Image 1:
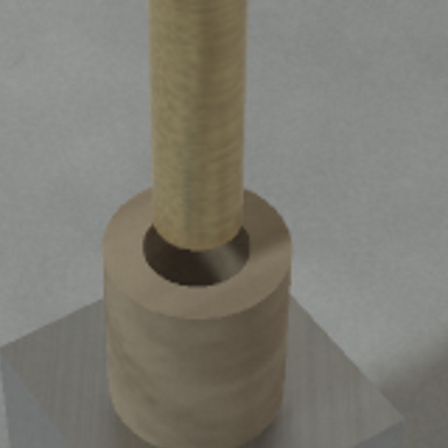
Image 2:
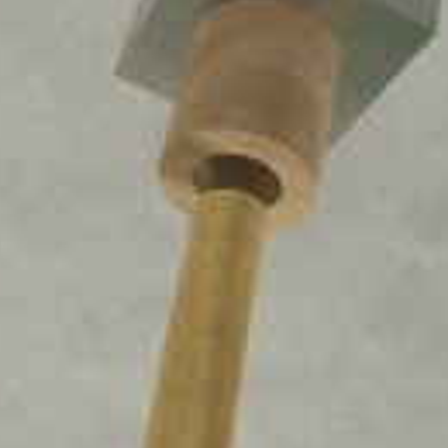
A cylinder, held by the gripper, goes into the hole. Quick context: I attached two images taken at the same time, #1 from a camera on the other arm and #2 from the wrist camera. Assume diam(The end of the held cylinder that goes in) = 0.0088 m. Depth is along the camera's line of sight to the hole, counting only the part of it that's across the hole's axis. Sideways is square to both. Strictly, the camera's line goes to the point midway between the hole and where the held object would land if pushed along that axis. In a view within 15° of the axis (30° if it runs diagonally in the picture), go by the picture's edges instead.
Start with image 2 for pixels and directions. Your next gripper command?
It's lined up and straight, so slide it straight in.
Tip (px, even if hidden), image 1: (197,225)
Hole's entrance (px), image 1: (196,246)
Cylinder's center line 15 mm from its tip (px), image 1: (197,115)
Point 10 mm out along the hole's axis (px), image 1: (196,176)
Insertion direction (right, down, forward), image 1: [0.05, 0.72, 0.70]
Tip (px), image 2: (233,205)
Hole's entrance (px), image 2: (236,184)
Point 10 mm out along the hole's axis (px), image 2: (222,254)
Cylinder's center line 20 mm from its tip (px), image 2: (203,356)
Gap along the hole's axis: 3 mm
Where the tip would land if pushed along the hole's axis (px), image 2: (237,183)
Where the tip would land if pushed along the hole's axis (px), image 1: (197,247)
